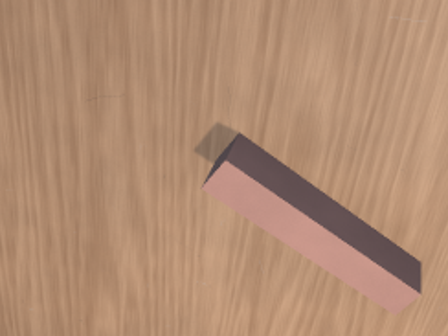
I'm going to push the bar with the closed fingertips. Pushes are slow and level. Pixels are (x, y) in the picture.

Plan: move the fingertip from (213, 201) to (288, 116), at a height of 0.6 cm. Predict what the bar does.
It slides, and turns clockwise by about 40° (seen from above).
